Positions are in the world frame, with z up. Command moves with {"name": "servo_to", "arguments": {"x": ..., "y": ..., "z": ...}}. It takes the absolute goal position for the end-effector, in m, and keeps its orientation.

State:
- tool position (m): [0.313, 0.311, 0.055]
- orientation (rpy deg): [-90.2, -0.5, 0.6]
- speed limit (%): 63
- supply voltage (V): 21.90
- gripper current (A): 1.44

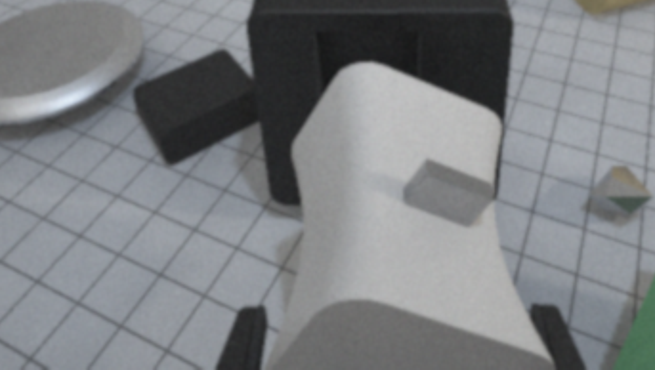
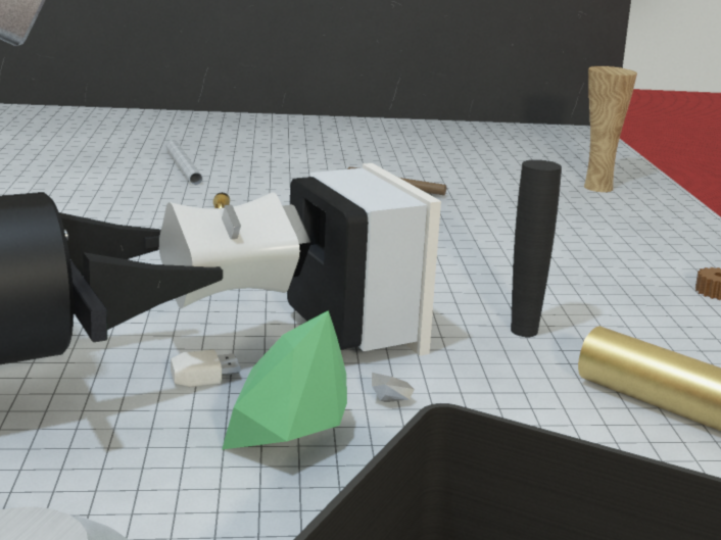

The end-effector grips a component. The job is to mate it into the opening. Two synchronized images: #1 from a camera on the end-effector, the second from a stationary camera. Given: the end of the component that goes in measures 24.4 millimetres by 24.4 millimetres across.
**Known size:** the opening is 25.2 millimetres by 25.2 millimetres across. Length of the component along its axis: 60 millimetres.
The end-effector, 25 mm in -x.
{"name": "servo_to", "arguments": {"x": 0.288, "y": 0.311, "z": 0.055}}
